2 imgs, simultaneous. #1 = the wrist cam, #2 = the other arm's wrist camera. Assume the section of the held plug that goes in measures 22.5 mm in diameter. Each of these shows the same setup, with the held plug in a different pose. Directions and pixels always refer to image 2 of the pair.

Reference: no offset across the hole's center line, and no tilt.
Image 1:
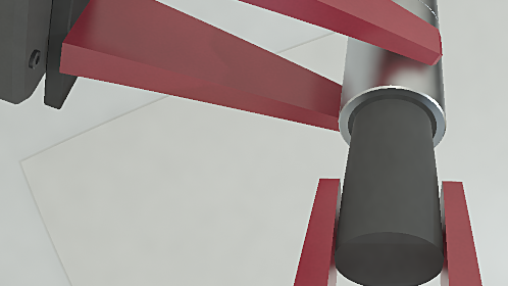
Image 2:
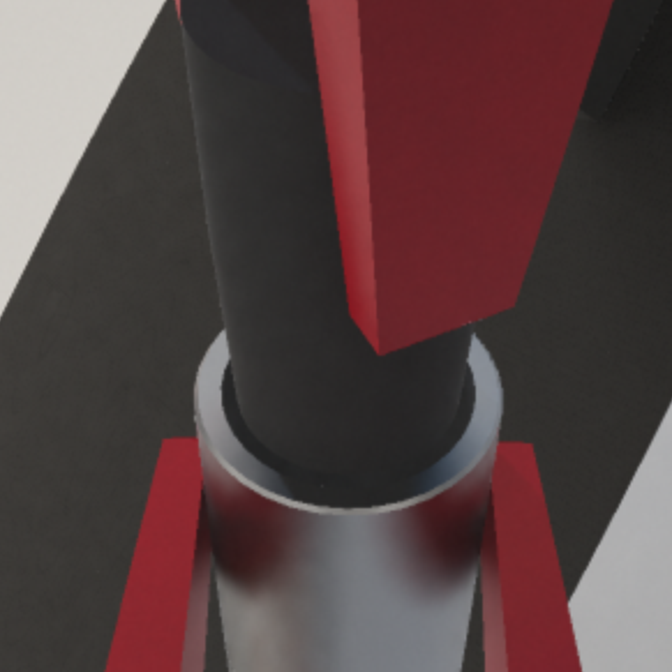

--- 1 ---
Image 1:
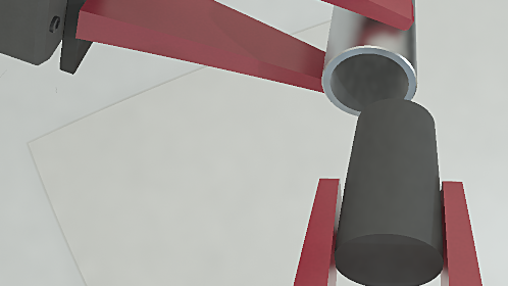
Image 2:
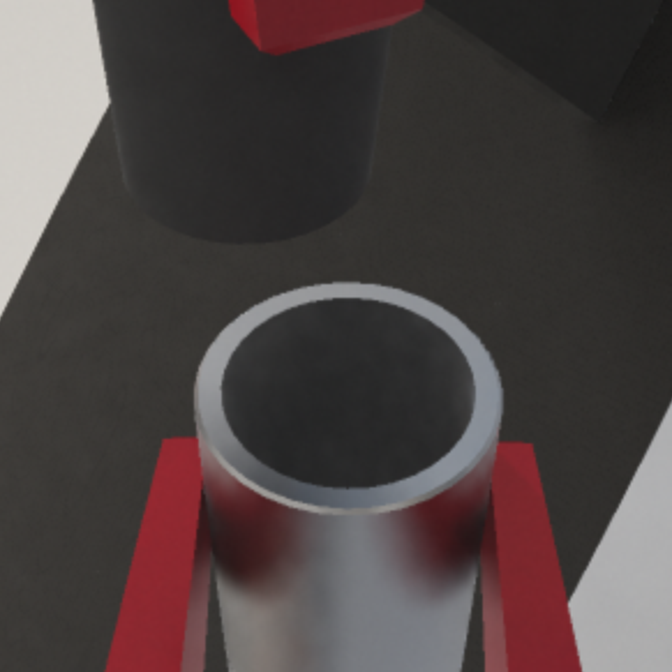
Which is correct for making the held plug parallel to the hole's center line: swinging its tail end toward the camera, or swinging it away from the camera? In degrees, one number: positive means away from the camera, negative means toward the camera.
+1
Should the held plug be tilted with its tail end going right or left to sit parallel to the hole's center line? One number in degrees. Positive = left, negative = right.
+2
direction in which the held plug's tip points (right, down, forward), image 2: [-0.03, 0.61, 0.79]

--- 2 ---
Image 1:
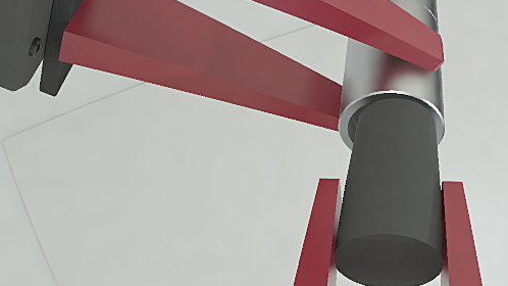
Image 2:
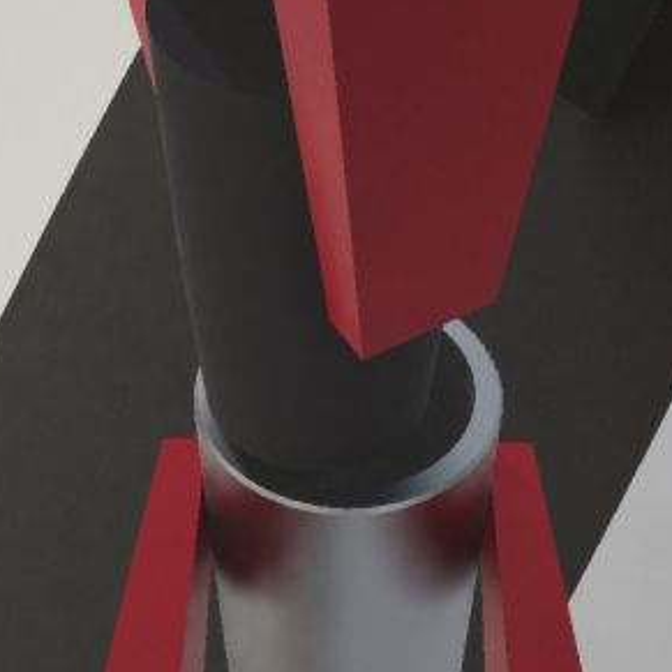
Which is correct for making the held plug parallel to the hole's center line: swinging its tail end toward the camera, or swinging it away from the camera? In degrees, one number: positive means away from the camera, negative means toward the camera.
+2
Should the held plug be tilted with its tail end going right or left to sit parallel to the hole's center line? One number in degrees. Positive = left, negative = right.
+1
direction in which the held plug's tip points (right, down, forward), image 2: [-0.02, 0.60, 0.80]

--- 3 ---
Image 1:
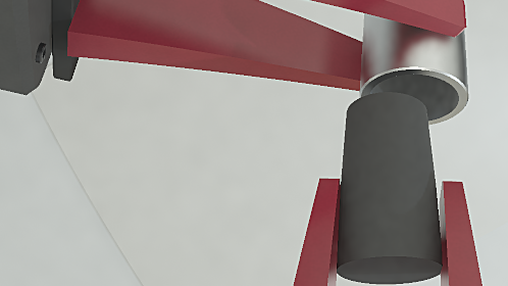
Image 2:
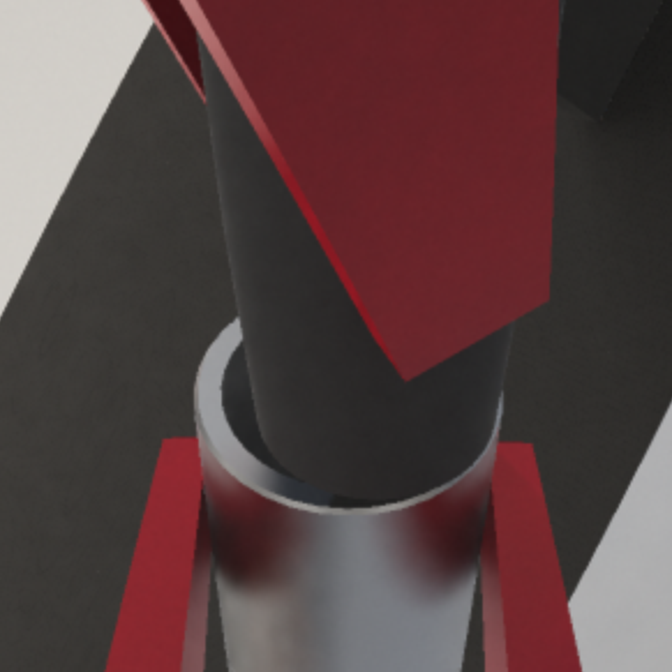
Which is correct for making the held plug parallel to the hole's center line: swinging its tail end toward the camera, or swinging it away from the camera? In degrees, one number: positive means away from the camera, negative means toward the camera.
-2
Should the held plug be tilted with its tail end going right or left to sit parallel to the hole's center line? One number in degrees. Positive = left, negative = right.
-1
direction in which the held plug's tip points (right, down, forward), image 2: [0.02, 0.65, 0.76]

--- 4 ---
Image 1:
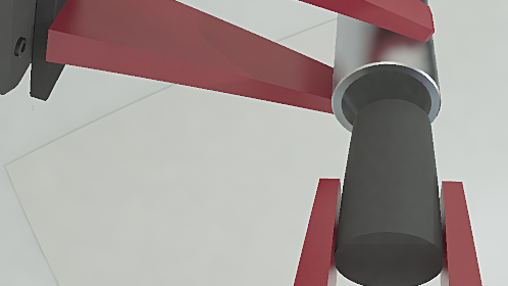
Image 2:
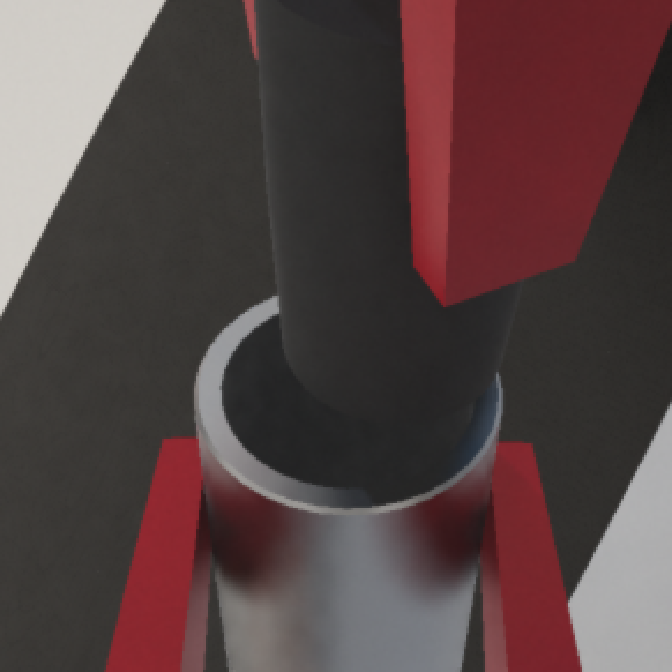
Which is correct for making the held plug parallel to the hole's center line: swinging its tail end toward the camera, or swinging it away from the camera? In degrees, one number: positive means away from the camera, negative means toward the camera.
+2
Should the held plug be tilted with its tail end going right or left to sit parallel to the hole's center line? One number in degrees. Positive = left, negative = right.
+1
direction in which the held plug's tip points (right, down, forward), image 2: [-0.02, 0.59, 0.80]

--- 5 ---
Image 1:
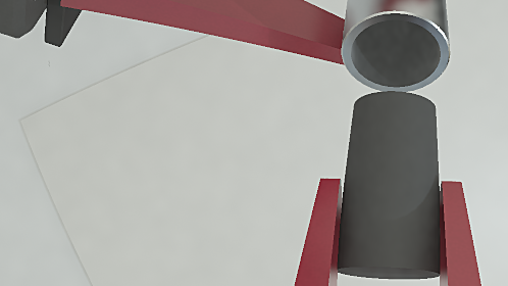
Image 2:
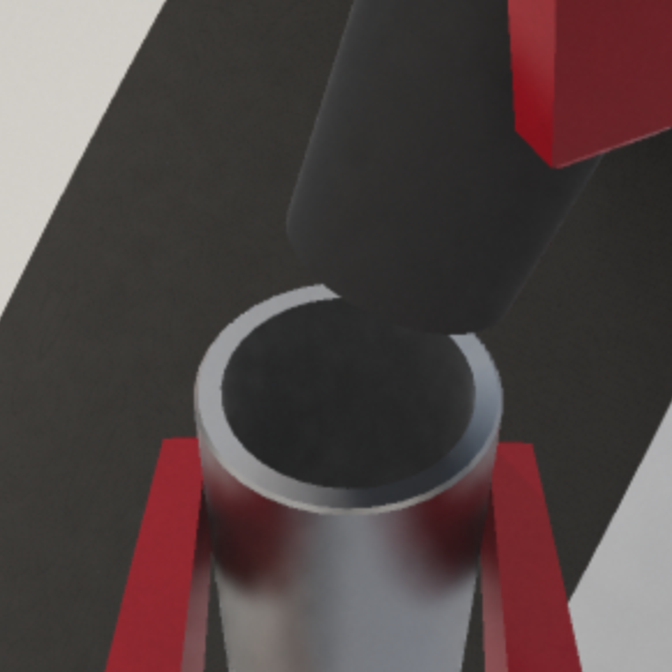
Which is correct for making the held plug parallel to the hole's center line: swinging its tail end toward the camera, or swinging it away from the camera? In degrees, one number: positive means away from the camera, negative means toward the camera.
-9
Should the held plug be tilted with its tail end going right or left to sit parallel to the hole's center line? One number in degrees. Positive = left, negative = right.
+19
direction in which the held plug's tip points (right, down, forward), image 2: [-0.33, 0.69, 0.64]
